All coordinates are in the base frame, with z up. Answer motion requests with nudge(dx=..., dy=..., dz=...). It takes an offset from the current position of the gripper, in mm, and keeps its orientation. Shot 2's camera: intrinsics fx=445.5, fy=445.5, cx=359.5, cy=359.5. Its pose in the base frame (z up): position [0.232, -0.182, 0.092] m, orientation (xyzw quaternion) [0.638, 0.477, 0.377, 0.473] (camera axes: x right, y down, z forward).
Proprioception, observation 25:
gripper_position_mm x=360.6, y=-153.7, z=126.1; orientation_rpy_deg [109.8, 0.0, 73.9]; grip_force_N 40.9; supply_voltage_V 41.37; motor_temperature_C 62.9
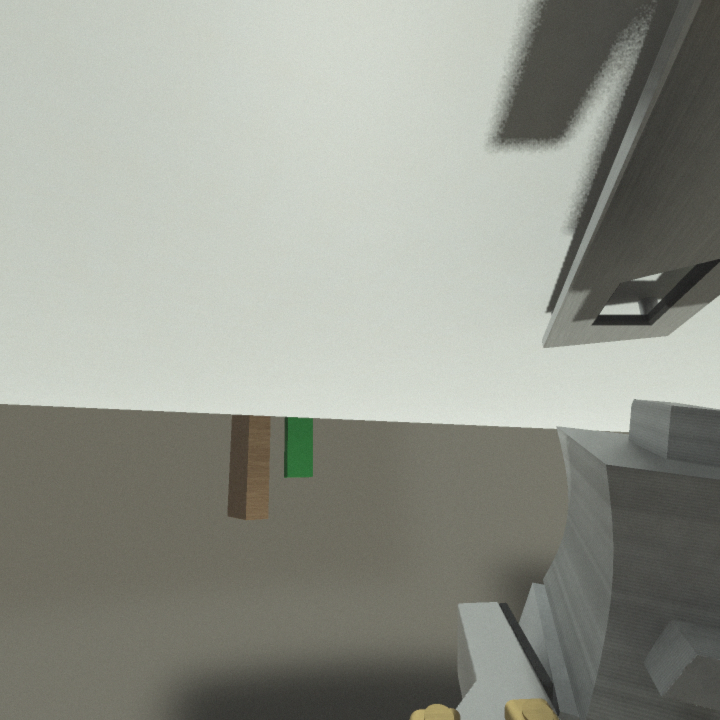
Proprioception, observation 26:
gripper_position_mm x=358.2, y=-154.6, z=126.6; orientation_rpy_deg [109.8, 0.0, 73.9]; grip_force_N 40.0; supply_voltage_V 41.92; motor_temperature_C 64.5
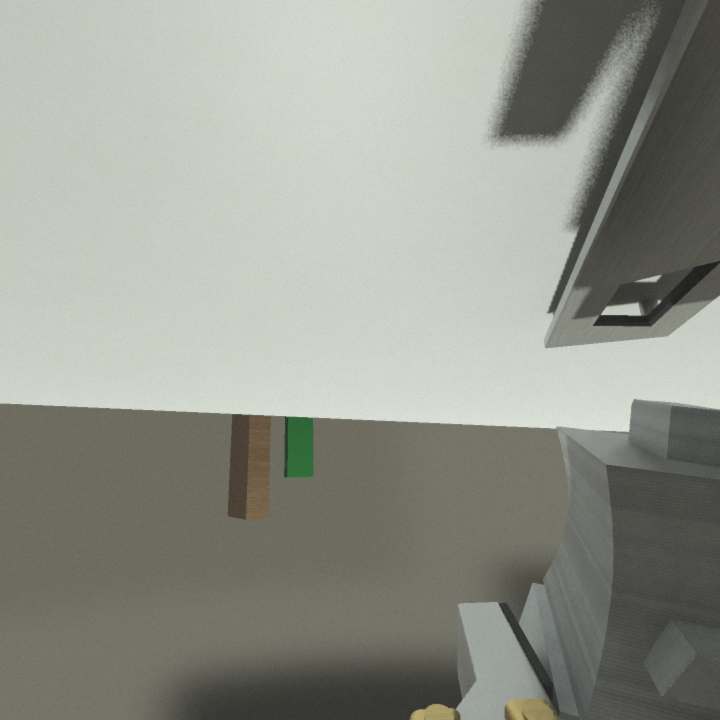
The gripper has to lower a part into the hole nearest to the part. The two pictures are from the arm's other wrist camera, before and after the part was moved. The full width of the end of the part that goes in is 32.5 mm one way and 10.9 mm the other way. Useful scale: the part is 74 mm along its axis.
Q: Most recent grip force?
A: 40.0 N

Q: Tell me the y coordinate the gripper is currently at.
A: -154.6 mm

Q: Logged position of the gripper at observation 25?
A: x=360.6, y=-153.7, z=126.1

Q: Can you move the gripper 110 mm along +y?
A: nudge(dx=0.0, dy=110.0, dz=0.0)
